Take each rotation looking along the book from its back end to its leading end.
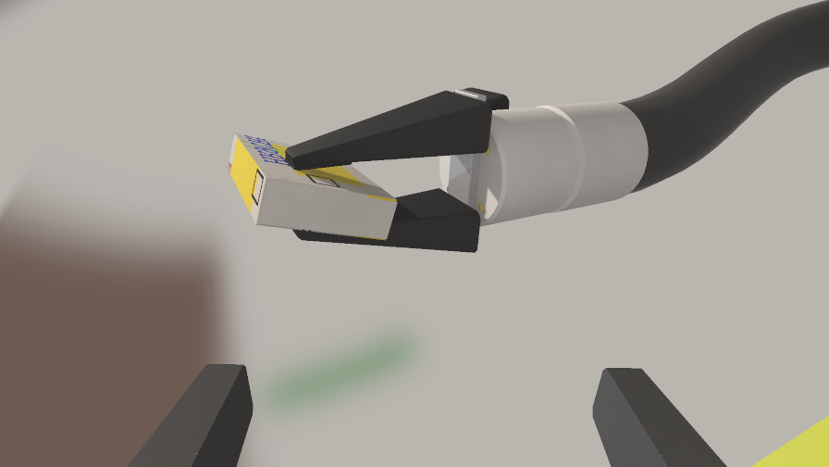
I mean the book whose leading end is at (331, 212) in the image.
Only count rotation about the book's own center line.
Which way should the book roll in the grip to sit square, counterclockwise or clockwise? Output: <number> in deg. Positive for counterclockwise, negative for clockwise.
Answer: -17
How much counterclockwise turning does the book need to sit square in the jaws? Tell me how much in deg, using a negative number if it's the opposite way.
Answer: -17
